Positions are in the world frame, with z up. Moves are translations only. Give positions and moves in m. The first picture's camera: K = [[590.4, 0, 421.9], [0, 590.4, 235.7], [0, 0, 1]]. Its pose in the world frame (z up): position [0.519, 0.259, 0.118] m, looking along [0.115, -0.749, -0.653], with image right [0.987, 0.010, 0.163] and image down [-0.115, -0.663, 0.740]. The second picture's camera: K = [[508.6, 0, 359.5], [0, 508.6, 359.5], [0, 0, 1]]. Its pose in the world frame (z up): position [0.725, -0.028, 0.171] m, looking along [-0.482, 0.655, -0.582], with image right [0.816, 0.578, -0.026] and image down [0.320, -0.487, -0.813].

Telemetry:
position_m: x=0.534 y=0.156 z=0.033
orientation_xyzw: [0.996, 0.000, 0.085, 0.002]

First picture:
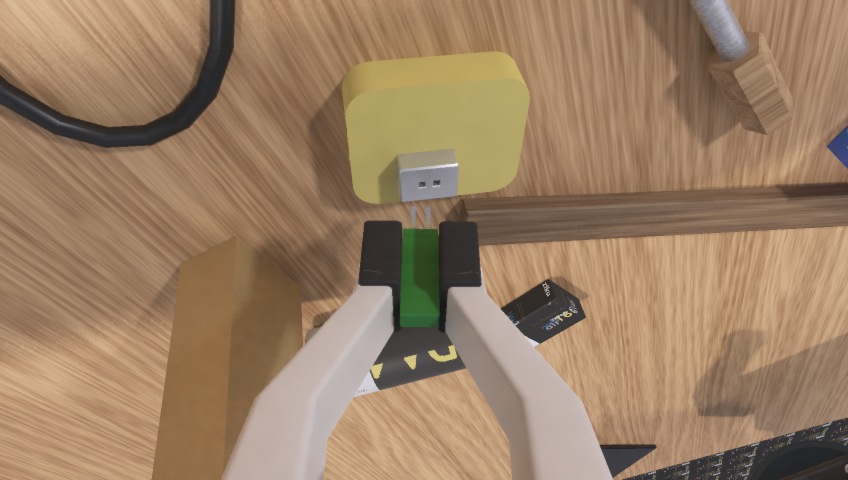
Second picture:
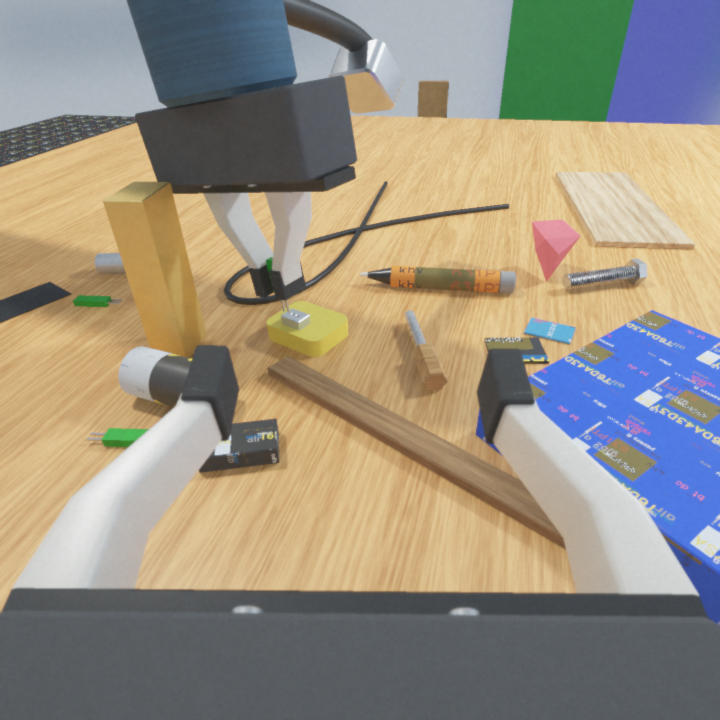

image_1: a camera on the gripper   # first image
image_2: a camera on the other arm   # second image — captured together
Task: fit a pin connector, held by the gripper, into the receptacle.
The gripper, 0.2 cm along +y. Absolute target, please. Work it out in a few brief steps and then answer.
Now at x=0.534 y=0.156 z=0.033
Move by x=0.000 y=0.002 z=0.000
x: 0.534 + 0.000 = 0.534
y: 0.156 + 0.002 = 0.158
z: 0.033 + 0.000 = 0.033
So: x=0.534 y=0.158 z=0.033
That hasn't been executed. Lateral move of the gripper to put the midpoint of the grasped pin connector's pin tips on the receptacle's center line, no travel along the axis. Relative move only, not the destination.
x=0.003 y=0.004 z=0.000
